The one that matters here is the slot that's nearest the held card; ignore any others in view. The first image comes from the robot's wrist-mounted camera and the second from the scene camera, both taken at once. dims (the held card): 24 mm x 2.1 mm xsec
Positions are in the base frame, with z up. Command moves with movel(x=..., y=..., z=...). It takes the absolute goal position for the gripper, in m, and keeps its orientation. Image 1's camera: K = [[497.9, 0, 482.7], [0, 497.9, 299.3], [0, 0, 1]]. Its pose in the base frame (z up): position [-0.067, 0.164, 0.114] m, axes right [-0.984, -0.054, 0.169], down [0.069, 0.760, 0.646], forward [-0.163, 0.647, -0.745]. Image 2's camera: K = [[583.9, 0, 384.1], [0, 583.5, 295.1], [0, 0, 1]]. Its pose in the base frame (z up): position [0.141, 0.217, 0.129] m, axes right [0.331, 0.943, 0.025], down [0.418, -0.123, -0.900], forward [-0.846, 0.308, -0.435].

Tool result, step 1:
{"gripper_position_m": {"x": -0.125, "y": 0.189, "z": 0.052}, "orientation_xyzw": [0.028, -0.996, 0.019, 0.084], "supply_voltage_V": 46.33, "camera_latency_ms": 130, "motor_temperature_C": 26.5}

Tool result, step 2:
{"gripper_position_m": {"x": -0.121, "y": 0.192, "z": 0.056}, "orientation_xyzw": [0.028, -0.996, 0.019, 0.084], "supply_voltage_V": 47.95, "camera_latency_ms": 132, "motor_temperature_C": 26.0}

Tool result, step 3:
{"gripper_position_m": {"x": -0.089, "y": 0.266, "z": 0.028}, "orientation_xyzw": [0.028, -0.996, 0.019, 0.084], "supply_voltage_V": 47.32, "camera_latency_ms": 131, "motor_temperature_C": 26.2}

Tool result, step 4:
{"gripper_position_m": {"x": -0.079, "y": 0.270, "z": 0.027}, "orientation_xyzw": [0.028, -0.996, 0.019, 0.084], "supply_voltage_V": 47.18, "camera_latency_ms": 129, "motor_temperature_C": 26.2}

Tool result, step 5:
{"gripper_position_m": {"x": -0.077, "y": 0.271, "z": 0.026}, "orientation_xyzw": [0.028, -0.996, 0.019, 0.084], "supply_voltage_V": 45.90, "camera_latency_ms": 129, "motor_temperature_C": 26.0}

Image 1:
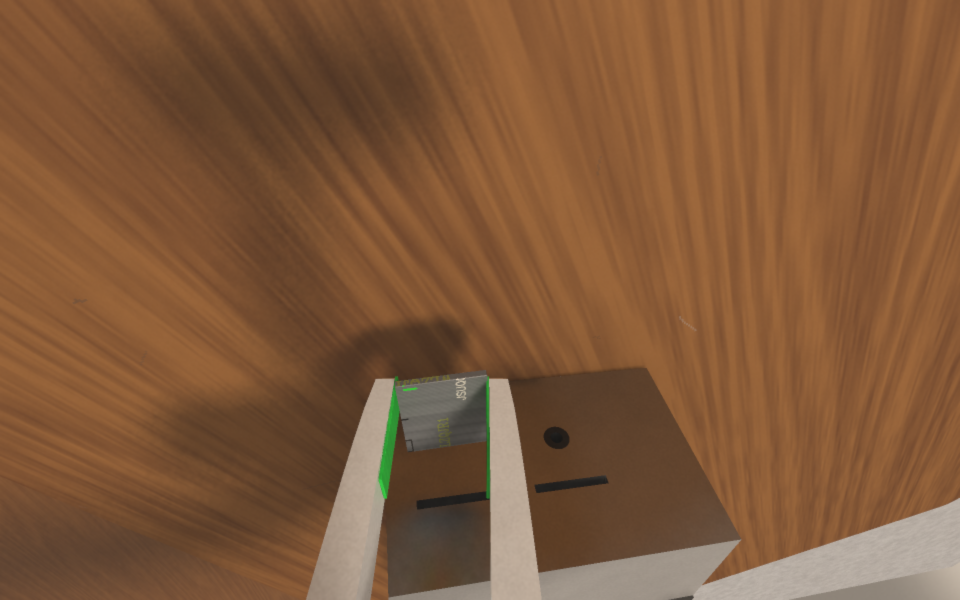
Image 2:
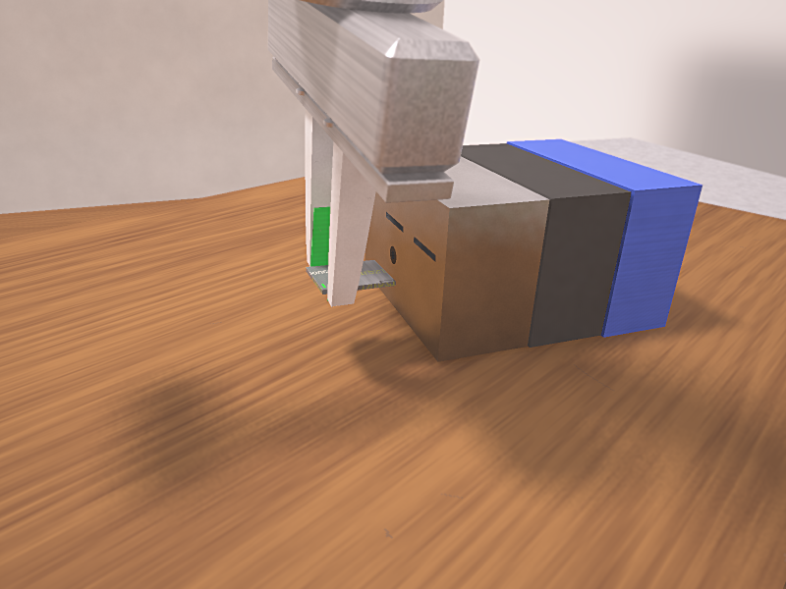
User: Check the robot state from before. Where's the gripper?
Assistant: {"x": -0.077, "y": 0.271, "z": 0.026}

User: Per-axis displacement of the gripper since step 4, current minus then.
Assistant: {"x": 0.002, "y": 0.001, "z": -0.001}
